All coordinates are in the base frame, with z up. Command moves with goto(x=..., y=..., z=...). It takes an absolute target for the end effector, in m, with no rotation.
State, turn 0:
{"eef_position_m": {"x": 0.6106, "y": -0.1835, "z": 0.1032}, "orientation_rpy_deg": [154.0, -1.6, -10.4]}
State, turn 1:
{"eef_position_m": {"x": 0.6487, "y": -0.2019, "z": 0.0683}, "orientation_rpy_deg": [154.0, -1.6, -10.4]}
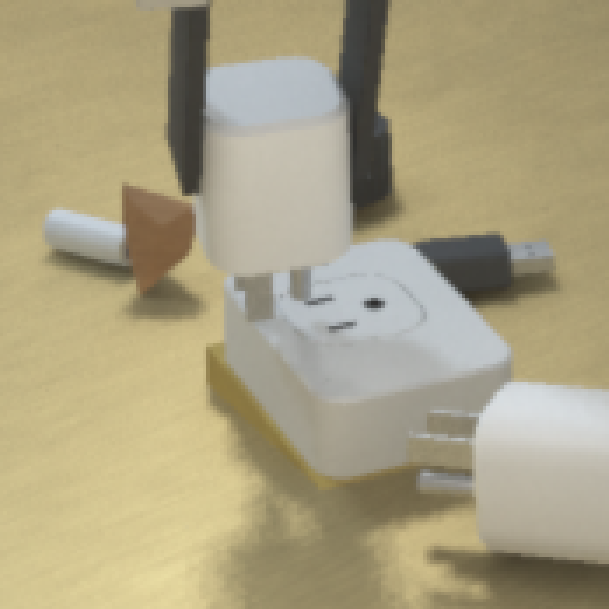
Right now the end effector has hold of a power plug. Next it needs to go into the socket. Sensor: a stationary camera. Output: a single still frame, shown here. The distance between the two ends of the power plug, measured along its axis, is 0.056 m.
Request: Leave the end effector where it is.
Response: goto(x=0.6487, y=-0.2019, z=0.0683)
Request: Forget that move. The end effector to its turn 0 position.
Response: goto(x=0.6106, y=-0.1835, z=0.1032)
